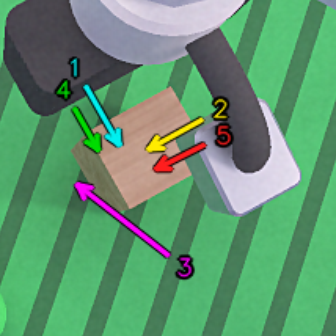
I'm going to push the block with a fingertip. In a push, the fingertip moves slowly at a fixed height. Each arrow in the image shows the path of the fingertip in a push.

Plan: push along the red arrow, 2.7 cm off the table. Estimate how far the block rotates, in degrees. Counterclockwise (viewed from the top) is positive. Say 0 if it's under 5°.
-16
